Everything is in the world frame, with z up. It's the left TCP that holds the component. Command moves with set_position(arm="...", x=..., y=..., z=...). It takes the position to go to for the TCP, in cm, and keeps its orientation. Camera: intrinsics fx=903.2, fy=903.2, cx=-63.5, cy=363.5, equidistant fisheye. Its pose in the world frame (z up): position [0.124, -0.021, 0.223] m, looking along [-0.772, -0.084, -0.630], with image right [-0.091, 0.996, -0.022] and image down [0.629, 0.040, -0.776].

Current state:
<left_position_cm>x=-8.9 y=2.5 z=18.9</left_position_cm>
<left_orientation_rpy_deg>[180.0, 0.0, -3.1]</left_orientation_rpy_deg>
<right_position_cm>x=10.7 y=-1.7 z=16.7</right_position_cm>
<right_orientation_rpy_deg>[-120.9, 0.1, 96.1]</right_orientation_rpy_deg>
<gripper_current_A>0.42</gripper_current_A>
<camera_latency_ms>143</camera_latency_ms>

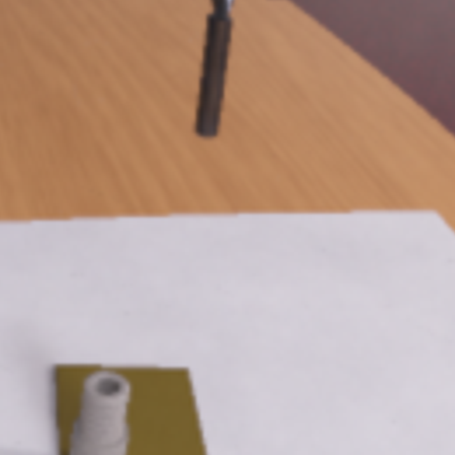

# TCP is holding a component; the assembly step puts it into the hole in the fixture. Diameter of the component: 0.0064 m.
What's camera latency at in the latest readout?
143 ms
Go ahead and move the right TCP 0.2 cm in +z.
set_position(arm="right", x=10.7, y=-1.7, z=16.9)
